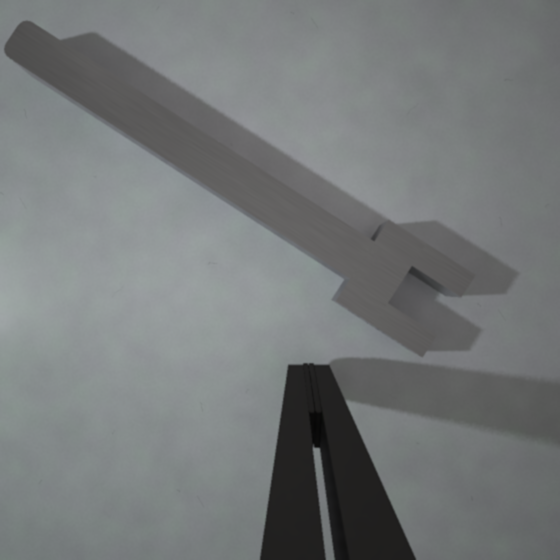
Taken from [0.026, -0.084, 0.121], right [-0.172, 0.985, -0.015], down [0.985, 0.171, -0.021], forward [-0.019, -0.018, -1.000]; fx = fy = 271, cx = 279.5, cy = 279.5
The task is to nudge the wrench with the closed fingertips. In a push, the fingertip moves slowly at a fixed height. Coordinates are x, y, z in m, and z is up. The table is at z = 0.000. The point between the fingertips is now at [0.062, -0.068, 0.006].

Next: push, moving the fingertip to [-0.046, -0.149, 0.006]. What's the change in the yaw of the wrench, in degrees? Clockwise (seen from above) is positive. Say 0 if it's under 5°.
11
